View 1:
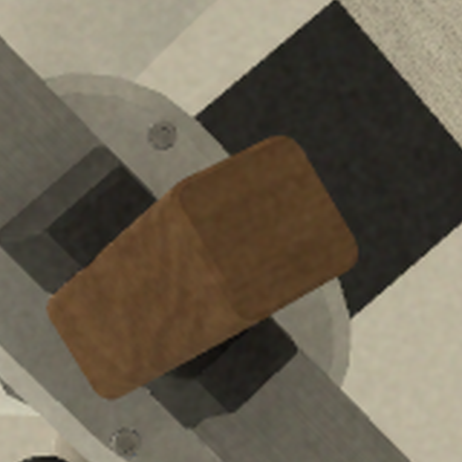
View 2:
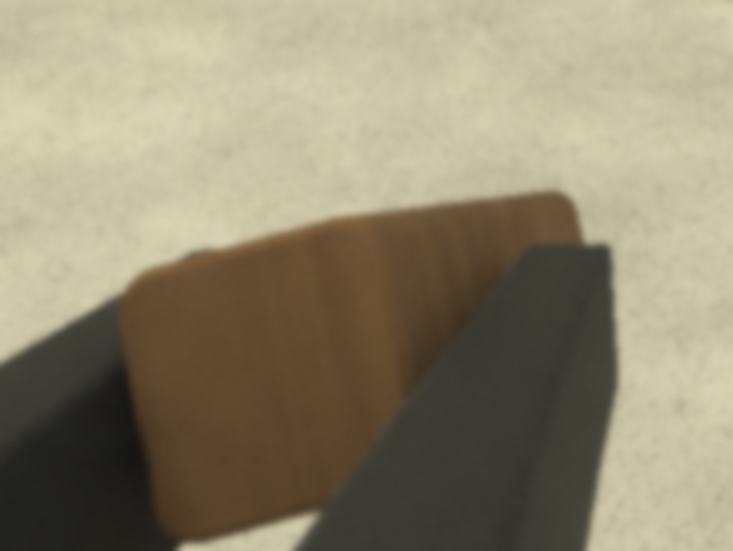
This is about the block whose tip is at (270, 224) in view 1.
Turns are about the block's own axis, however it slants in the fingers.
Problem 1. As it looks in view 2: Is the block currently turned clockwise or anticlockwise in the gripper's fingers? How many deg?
Anticlockwise, 14.3°

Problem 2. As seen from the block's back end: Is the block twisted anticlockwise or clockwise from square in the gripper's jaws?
Anticlockwise

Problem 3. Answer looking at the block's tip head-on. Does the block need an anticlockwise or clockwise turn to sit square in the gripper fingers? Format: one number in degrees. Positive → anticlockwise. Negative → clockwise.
14.3

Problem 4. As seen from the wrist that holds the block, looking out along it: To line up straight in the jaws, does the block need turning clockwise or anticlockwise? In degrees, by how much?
Clockwise, 14.3°
